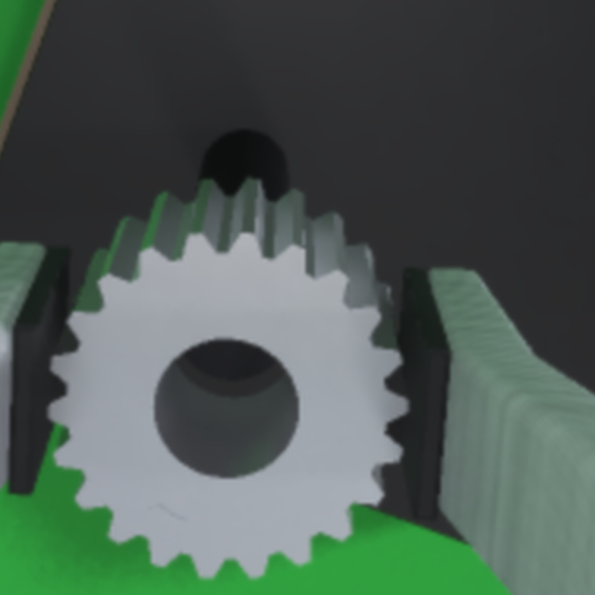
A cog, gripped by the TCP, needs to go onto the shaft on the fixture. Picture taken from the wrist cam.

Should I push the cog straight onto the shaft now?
Yes. It's lined up and straight, so guide it straight on.
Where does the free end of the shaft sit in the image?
[232, 323]
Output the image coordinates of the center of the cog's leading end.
[233, 335]
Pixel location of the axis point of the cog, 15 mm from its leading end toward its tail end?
[228, 386]
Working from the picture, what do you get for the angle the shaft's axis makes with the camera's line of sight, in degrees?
15
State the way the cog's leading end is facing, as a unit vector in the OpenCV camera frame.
[0.04, -0.22, 0.97]
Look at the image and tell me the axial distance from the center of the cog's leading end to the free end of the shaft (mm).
4
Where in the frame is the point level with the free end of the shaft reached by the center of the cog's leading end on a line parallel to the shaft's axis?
[234, 323]
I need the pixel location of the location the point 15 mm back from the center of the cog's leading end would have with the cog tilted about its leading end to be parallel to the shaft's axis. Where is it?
[230, 386]
